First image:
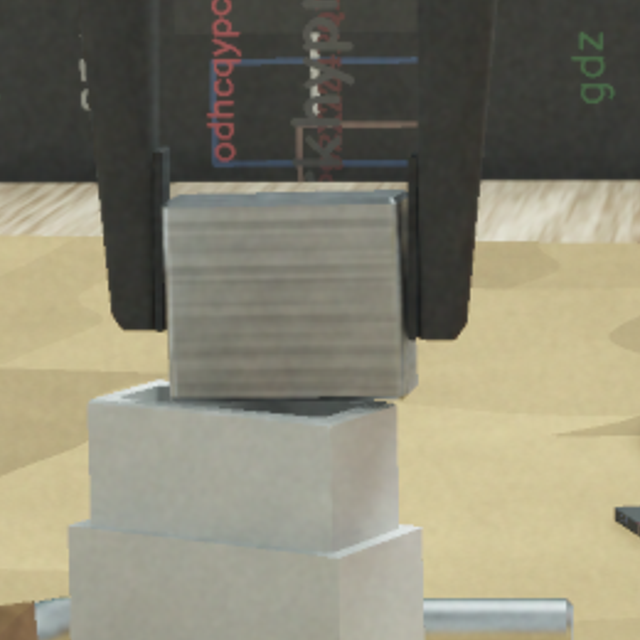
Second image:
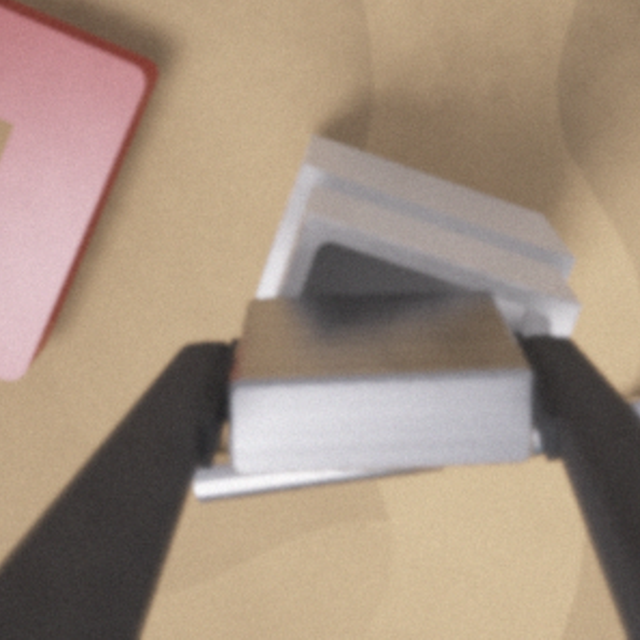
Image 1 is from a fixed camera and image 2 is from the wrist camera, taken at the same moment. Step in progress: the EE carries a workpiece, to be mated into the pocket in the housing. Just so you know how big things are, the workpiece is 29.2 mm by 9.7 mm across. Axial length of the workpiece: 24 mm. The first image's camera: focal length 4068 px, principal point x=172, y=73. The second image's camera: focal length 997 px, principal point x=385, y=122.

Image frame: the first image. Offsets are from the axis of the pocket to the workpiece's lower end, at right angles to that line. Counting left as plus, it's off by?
-6.5 mm
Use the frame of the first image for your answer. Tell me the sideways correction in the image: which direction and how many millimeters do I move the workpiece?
Left, 6.5 mm
